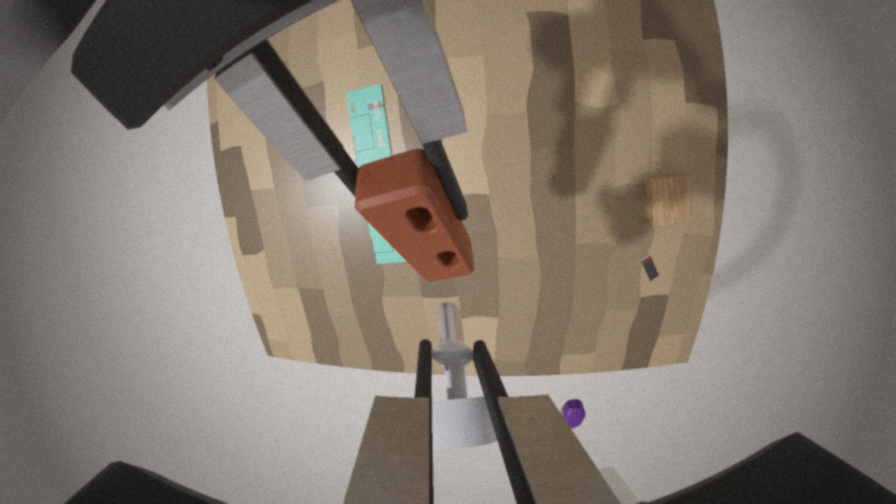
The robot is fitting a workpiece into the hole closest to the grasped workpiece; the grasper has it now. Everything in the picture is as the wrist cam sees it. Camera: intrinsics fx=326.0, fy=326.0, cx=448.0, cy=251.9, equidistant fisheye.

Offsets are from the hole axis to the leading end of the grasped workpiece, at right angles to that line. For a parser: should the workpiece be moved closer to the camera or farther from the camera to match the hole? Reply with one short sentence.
It should be moved farther from the camera.

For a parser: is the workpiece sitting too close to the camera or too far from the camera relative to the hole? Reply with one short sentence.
It is too close to the camera.

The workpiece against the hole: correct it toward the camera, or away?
away

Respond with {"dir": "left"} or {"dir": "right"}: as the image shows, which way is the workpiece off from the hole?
{"dir": "left"}

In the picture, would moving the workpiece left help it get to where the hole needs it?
No

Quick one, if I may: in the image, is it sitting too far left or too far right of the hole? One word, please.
left
